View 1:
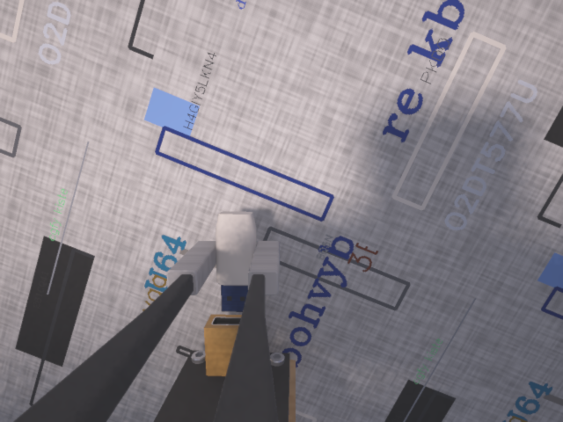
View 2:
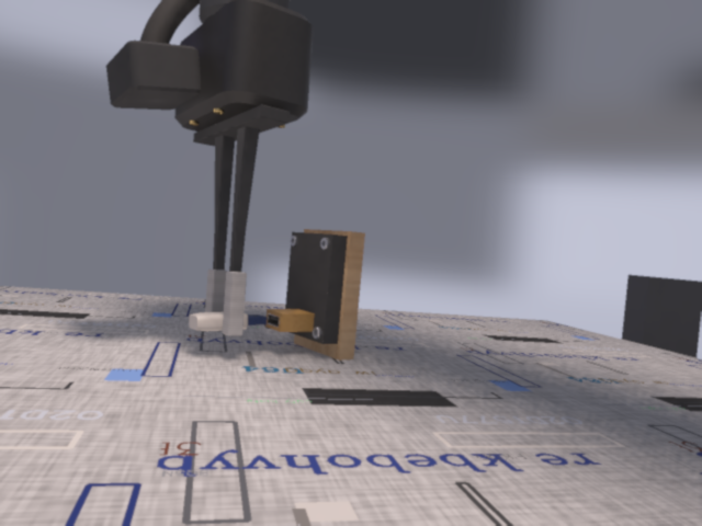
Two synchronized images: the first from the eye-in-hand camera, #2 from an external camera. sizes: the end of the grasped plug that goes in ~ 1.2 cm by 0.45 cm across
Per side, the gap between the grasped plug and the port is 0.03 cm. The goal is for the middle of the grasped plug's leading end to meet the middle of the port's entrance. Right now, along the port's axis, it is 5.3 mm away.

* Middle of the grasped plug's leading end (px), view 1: [237, 309]
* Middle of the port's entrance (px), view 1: [228, 321]
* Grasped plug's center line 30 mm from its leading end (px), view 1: [236, 237]
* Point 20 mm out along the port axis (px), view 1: [227, 275]
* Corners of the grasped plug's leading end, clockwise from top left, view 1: [223, 306], [252, 307], [251, 312], [221, 311]
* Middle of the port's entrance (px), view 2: [273, 320]
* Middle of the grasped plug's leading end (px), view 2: [262, 319]
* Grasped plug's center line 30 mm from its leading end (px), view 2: [211, 321]
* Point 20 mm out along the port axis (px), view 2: [240, 320]
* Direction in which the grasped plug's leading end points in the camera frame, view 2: [0.81, 0.02, 0.59]
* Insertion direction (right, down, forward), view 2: [0.80, 0.06, 0.60]
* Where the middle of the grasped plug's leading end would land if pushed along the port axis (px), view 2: [270, 319]
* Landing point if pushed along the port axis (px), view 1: [237, 321]
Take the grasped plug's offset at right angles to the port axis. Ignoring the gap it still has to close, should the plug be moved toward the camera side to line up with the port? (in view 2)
Yes
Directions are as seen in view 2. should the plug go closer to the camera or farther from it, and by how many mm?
closer to the camera, 3.5 mm
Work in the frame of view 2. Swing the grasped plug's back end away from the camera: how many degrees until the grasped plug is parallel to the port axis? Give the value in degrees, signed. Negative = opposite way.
-1
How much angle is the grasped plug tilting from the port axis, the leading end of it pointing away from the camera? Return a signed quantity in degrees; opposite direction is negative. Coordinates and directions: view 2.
-1
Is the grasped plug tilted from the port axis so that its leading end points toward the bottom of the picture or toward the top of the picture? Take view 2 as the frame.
Up
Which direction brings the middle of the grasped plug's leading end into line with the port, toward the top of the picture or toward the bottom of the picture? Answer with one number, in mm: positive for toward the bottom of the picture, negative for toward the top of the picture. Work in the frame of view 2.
0.6
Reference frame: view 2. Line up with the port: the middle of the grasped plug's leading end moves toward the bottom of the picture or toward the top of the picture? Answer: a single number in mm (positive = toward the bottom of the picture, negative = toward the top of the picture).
0.6
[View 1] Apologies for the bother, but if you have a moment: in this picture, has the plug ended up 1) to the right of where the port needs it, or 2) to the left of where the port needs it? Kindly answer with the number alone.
1
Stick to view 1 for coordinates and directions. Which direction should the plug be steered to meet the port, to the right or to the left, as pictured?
It should be steered to the left.
